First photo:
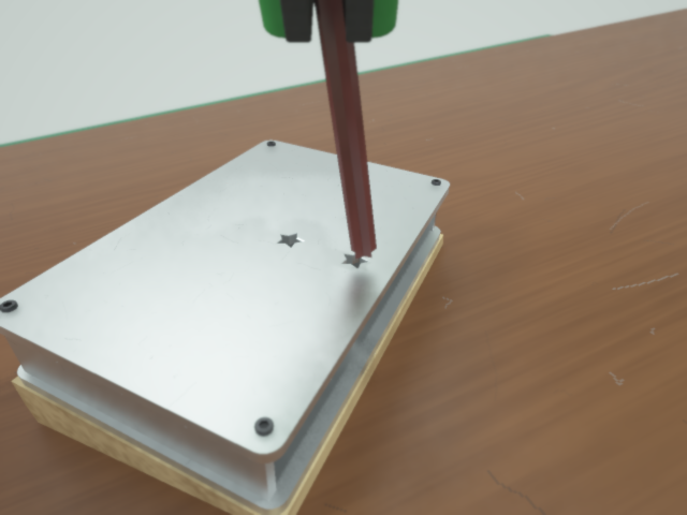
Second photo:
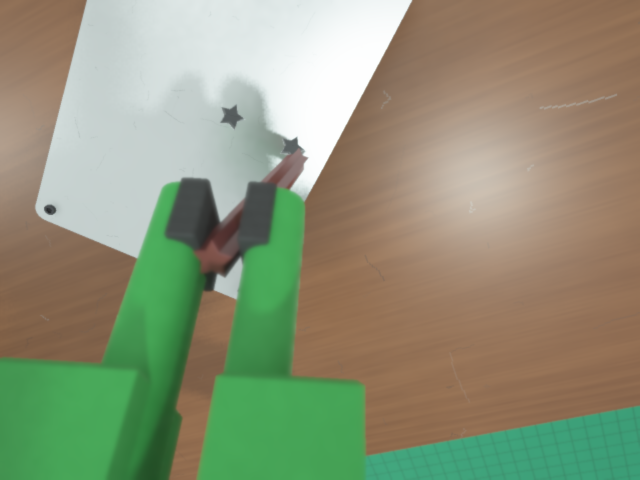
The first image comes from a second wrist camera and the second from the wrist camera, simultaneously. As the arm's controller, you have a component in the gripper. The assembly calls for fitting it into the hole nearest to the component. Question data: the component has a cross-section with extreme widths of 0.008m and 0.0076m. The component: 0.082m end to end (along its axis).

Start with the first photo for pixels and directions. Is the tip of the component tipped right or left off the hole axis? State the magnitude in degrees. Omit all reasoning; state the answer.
10 deg right
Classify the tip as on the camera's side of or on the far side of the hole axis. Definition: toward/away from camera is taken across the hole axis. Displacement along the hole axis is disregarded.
camera's side
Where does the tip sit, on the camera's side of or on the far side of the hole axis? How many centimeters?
0.28 cm to the camera's side
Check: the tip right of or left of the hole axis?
right
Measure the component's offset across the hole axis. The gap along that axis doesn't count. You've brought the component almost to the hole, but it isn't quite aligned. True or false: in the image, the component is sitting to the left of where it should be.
False
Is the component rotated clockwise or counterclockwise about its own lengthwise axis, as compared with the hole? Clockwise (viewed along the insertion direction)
counterclockwise
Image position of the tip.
[364, 252]
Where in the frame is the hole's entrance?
[354, 259]
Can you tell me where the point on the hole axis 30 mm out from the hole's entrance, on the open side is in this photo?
[360, 172]
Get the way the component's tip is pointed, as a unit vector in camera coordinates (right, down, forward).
[0.13, 0.80, 0.59]
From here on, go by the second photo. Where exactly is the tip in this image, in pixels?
[298, 159]
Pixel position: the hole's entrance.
[291, 147]
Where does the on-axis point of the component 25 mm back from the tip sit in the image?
[282, 178]
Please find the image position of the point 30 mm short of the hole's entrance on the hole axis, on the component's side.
[287, 170]
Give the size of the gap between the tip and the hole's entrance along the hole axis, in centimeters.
0.48
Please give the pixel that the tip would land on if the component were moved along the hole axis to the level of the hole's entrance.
[298, 156]
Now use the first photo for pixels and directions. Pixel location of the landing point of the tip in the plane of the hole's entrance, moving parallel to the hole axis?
[363, 265]
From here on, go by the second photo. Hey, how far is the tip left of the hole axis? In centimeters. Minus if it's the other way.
-0.25
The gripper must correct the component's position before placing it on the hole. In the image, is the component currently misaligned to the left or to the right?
To the right
